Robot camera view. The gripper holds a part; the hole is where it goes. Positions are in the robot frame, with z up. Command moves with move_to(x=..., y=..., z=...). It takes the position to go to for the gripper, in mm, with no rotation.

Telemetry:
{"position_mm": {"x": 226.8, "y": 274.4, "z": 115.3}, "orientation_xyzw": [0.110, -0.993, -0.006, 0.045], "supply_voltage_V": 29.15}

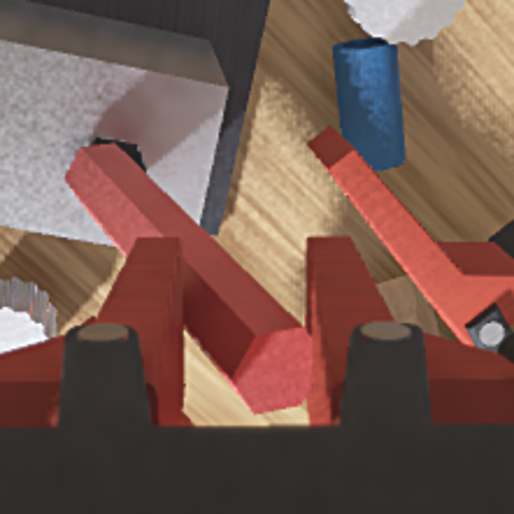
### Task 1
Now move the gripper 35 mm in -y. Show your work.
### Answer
Now at {"x": 226.8, "y": 274.4, "z": 115.3}
Move by {"x": 0.0, "y": -35.0, "z": 0.0}
x: 226.8 + 0.0 = 226.8
y: 274.4 - 35.0 = 239.4
z: 115.3 + 0.0 = 115.3
Answer: move_to(x=226.8, y=239.4, z=115.3)
